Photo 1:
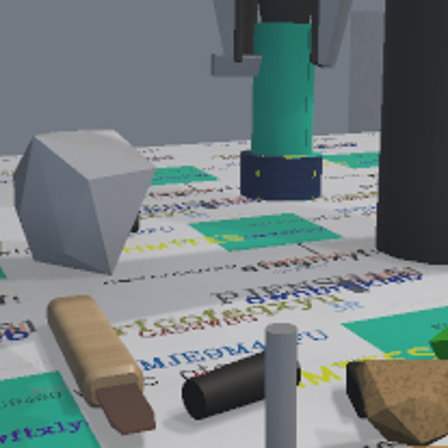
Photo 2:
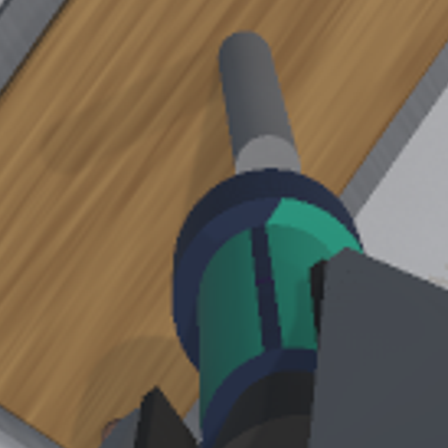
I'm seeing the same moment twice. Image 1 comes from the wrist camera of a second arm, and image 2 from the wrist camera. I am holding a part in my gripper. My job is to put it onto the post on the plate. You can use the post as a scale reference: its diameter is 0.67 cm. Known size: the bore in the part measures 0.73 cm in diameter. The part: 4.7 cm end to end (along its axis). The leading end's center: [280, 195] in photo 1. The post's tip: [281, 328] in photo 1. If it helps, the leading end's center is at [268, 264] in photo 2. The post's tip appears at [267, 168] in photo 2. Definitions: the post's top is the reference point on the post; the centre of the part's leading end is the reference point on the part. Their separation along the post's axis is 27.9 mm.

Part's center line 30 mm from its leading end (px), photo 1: [284, 45]
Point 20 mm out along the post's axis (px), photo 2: [283, 243]
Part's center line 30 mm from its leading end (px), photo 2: [288, 414]
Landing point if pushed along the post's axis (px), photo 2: [248, 156]
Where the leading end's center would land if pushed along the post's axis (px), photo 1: [279, 324]
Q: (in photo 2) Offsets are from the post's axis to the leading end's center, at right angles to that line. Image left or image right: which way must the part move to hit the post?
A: Image right
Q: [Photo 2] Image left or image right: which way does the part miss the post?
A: Image left
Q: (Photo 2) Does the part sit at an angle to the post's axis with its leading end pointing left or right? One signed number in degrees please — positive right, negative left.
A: 1
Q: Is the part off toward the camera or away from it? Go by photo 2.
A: toward
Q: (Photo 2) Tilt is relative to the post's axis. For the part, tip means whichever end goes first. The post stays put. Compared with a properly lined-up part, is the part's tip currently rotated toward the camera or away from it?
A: The tip is rotated 3° away from the camera.
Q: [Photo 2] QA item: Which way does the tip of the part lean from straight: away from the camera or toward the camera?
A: The tip leans 3° away from the camera.
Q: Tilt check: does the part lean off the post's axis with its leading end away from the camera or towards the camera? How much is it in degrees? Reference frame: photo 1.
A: Towards, 3°
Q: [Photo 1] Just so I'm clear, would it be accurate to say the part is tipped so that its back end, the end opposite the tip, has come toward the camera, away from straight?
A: No
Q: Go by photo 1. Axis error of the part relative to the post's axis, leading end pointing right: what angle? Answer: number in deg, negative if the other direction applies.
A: -1
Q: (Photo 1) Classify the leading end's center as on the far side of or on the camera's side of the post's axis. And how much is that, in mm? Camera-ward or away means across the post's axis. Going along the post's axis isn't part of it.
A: Far side, 2.3 mm
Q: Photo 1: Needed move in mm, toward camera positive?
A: 2.3 mm
